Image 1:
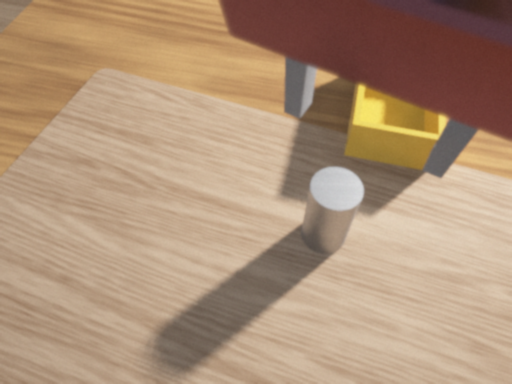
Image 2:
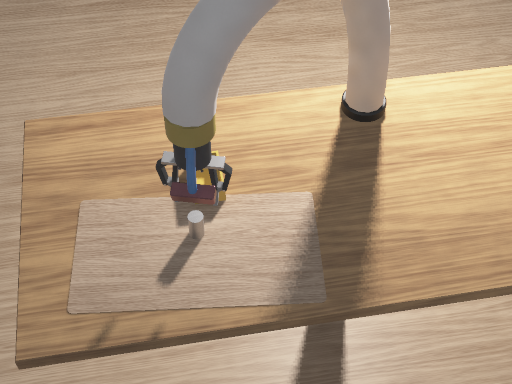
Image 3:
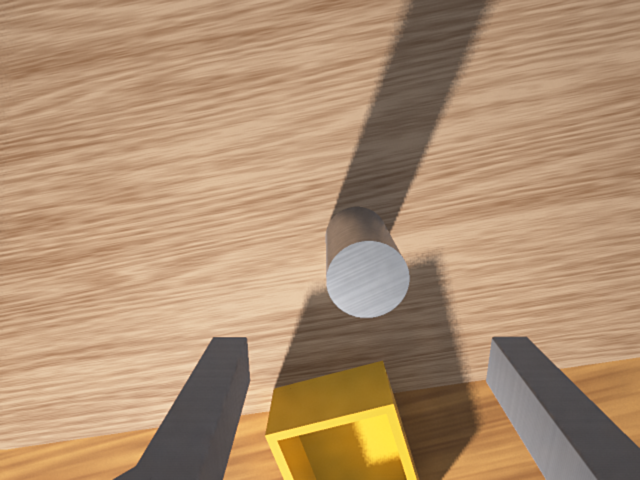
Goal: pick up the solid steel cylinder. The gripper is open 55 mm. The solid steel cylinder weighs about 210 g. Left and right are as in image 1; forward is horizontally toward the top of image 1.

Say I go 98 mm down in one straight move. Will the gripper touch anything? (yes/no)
yes
